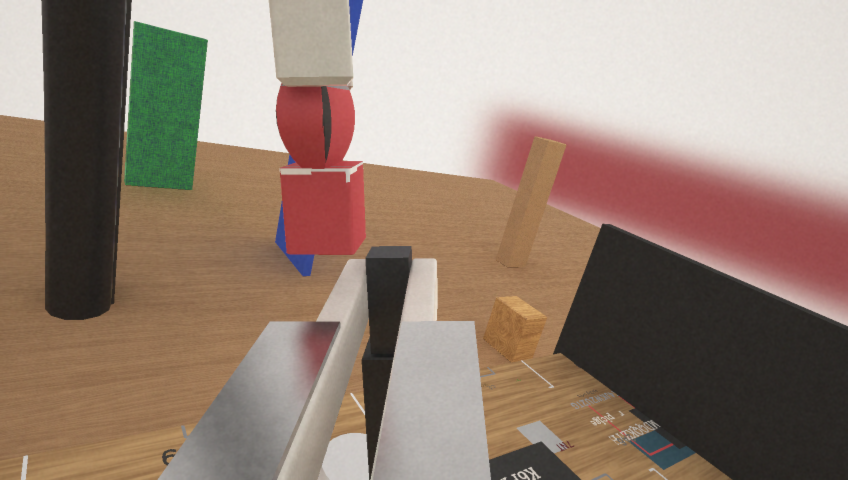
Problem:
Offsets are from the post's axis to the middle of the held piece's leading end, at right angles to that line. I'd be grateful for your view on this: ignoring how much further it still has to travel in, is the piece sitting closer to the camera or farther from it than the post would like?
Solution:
closer

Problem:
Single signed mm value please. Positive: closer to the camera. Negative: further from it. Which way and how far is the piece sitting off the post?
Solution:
17.0

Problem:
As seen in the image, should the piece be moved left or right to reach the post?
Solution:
Right

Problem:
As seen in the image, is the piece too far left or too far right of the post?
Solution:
Too far left
